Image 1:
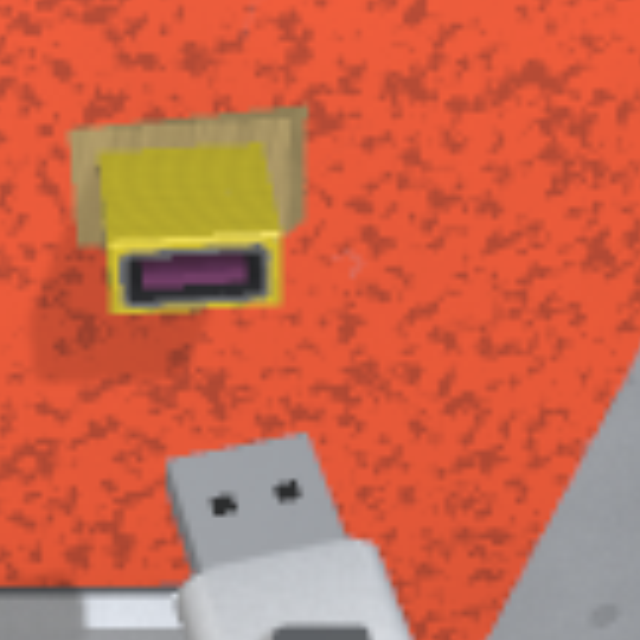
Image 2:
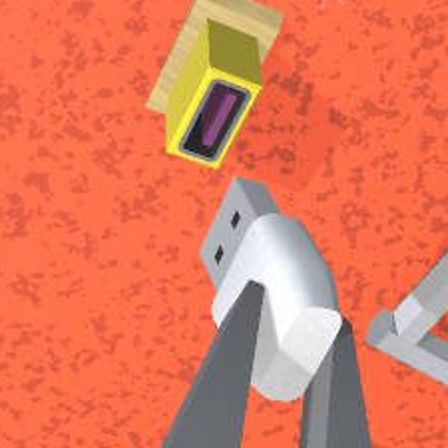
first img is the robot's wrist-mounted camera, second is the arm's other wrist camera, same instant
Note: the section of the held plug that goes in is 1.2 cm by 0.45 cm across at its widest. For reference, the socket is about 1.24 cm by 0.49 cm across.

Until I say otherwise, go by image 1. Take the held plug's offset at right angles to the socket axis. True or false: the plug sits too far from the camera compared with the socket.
True
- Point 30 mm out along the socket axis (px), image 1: (229, 500)
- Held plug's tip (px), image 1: (236, 460)
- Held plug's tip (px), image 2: (231, 217)
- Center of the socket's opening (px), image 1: (195, 276)
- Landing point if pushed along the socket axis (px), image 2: (224, 117)
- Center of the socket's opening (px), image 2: (214, 121)
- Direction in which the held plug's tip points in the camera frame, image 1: [-0.29, -0.76, 0.58]
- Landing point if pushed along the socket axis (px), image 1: (208, 285)
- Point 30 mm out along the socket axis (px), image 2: (221, 249)
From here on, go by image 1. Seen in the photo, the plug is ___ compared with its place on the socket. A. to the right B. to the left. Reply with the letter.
A
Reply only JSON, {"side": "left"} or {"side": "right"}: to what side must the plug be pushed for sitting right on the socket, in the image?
{"side": "left"}
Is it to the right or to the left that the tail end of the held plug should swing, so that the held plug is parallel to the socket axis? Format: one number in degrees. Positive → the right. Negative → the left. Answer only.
-8
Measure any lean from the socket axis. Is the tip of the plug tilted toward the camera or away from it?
toward
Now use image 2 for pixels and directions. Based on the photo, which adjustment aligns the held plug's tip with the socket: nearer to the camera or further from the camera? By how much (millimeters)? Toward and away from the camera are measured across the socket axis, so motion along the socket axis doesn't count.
0.5 mm further
